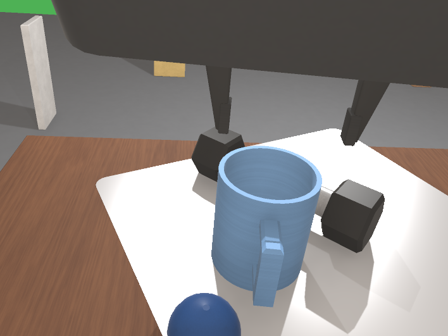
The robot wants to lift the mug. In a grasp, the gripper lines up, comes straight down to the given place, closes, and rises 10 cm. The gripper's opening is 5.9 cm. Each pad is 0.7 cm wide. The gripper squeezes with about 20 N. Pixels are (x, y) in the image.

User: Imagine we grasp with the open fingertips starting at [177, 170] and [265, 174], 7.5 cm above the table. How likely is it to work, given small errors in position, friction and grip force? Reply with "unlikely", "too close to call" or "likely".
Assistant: too close to call
